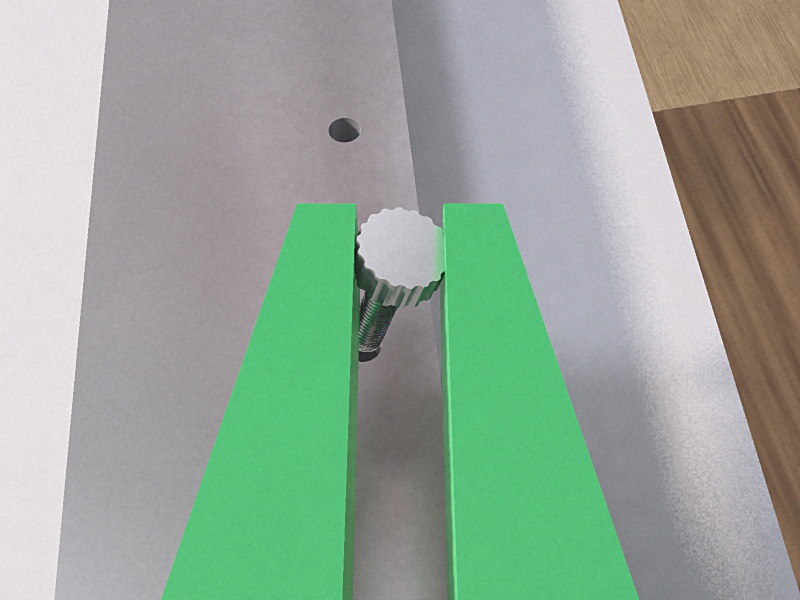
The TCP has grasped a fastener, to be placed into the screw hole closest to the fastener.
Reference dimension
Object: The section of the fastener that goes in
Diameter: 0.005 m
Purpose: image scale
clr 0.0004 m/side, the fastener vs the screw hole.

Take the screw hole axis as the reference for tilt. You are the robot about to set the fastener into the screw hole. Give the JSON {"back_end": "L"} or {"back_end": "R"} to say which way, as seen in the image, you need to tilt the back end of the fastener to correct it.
{"back_end": "L"}
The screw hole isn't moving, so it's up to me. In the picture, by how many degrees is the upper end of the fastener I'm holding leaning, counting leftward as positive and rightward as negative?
-13°
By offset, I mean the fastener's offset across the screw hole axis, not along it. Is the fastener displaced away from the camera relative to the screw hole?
No
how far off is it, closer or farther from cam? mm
closer, 4 mm
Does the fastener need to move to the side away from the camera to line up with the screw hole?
Yes
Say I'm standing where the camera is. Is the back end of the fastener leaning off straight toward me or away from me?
Toward
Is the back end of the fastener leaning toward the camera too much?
Yes
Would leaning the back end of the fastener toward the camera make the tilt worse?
Yes
